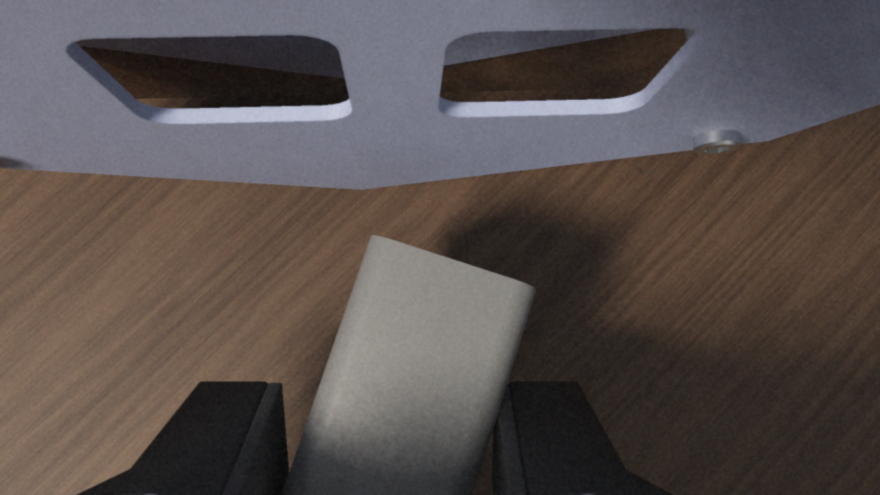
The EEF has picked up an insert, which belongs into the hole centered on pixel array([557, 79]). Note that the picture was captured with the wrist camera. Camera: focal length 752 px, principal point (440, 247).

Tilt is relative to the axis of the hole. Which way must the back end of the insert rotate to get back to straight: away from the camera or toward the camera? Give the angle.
Away from the camera, 2.1°
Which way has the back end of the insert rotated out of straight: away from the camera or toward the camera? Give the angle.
Toward the camera, 2.1°
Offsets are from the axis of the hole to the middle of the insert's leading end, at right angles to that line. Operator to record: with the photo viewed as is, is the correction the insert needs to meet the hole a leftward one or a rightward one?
Rightward
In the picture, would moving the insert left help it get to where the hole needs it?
No
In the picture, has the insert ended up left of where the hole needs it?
Yes
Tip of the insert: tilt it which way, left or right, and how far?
20.2° to the left
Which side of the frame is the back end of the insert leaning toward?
Left
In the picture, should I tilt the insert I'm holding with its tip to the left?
Yes
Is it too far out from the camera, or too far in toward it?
Too far out from the camera, 30.5 mm.
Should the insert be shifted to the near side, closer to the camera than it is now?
Yes
